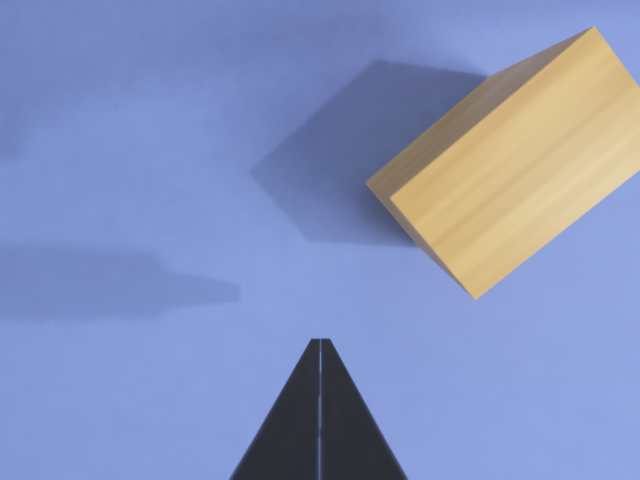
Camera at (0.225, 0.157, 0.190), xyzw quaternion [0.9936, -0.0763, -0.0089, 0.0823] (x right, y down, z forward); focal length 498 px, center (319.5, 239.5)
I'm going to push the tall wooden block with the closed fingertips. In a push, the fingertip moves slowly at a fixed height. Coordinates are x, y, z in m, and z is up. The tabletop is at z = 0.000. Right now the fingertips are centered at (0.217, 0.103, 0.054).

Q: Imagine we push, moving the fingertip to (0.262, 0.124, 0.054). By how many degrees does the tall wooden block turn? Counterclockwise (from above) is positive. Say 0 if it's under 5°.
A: 11

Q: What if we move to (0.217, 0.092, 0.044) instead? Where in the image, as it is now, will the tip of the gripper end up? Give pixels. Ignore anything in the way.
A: (326, 368)

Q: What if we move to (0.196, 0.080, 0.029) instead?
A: (272, 392)
